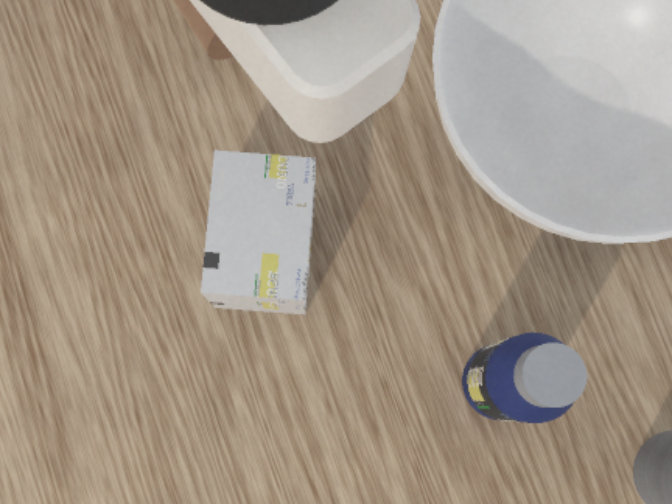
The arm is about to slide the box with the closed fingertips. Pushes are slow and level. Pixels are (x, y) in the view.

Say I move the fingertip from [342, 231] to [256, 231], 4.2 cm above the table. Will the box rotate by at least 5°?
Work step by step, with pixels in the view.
In the view, it goes mostly left.
The center of mass is at [262, 237]. Projected to the push's height, it's at [260, 231].
The push's line passes through the center of mass.
Pushing left, through the center of mass, slides it with almost no turn.
Answer: No.
